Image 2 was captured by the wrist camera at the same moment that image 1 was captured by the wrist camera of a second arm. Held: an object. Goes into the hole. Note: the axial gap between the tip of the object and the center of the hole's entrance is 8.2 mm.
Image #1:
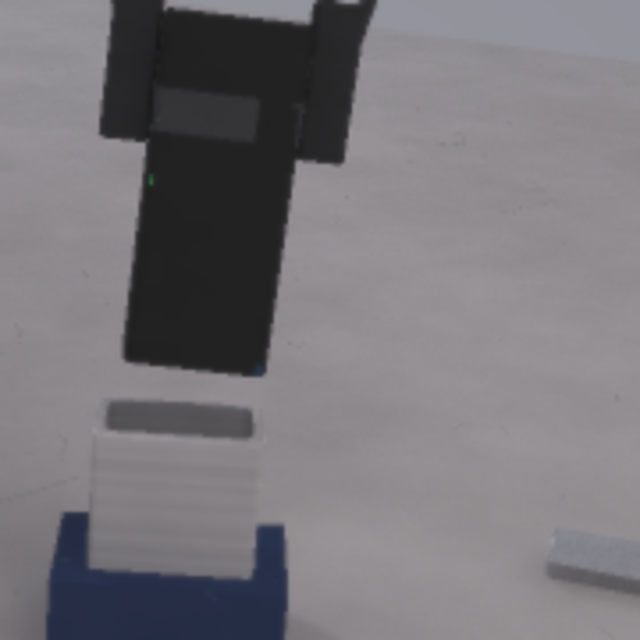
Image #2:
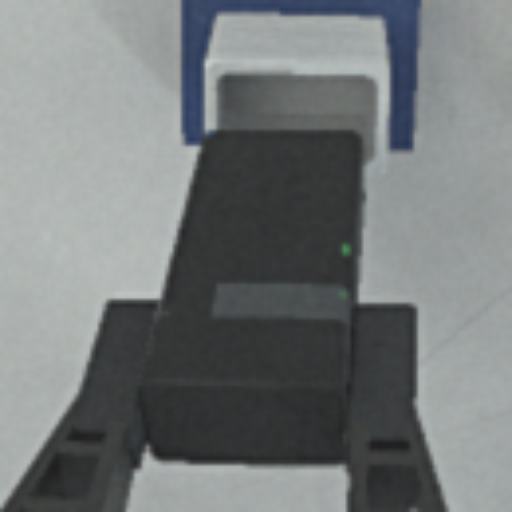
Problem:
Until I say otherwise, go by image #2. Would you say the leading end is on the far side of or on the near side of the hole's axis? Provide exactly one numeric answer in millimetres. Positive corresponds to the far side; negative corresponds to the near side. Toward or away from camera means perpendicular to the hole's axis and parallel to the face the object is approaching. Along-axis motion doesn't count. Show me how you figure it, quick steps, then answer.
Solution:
Image #2: leading end at (284, 167), hole at (296, 119)
Image #1: leading end at (192, 364), hole at (179, 419)
Let g be the gap along the axis, d the offset away from image #2's camera, and s the offset to the right in image #2
s ≈ -1.3 mm
In image #2 it looks 7.2 mm out along the axis: 0.36 g + 0.93 d + 0.01 s = 7.2
In image #1 it looks 9.2 mm out along the axis: 0.94 g + 0.34 d + 0.02 s = 9.2
Solving: g = 8.2 mm, d = 4.6 mm
So: 4.6
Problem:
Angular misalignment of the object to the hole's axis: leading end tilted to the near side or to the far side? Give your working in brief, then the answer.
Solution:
If it were straight, the object would be seen about 23° from end-on
It's seen about 33° from end-on
Its back end leans 33 - 23 = 10° to the far side, so its leading end points to the near side
So: Near side
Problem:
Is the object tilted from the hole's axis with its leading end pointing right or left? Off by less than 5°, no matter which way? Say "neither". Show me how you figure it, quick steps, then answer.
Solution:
Leading end at (284, 167)
50 mm back along its center line: (247, 396)
If it were straight, that would be at (274, 339)
The difference has a component of 24.1 px left
At about 8.6 px/mm, that's 24.1 / 8.6 = 2.8 mm
Its back end leans asin(2.8 / 50) = 3° that way, so its leading end points right
So: neither
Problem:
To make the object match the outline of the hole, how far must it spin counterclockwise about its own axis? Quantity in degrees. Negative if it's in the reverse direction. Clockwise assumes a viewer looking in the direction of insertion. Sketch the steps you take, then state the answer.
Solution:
Across its leading end, its midline runs from (209, 167) to (361, 168)
Matched to the hole, that would run from (208, 163) to (361, 171)
So it's rolled about 3° counterclockwise
So: -3
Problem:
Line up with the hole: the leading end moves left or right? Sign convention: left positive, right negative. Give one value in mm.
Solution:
-1.3
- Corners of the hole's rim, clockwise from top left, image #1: (108, 400), (253, 409), (253, 439), (103, 430)
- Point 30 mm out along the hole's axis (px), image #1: (191, 241)
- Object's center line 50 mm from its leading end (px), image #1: (233, 51)
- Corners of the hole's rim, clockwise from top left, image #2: (215, 71), (379, 75), (375, 165), (216, 161)
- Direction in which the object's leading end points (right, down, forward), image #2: [0.00, -0.44, 0.90]
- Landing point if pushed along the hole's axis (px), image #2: (286, 146)
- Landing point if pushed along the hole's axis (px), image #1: (189, 410)
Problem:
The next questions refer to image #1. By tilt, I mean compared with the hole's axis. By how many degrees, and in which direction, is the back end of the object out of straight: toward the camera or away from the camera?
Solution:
10°, away from the camera
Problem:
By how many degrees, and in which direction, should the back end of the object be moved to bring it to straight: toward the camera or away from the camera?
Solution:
10°, toward the camera
